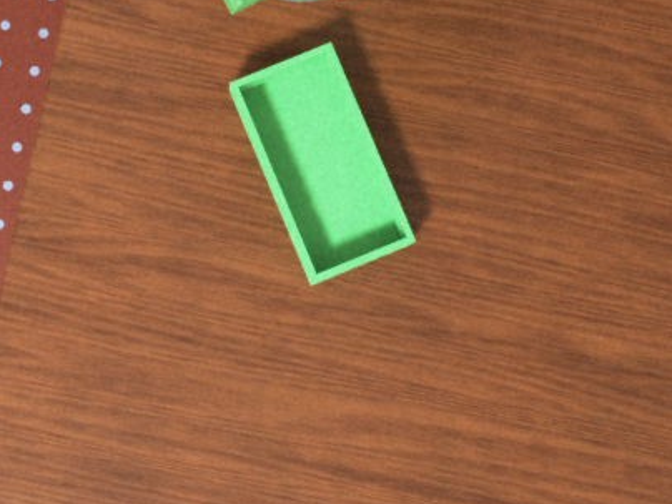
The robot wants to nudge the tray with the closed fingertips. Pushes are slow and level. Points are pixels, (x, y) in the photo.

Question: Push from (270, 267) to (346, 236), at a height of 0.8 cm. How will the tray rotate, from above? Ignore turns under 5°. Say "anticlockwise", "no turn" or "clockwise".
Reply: anticlockwise

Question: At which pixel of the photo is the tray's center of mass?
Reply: (320, 165)

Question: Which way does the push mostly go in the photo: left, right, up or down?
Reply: right
